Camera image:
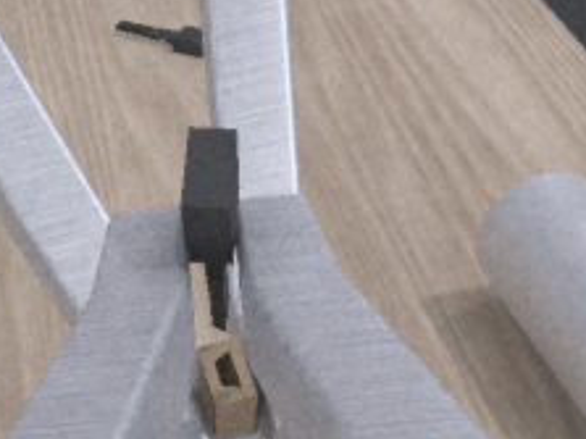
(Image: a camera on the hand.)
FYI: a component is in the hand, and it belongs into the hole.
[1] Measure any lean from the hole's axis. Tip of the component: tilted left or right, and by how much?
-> Right by 2.7°
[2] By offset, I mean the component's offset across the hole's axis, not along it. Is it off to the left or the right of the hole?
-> left
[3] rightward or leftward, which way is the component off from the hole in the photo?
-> leftward
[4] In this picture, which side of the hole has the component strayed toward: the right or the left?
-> It has strayed toward the left.
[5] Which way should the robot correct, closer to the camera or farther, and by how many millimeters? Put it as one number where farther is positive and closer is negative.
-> -8.1 mm
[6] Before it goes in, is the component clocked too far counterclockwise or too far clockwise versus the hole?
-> clockwise
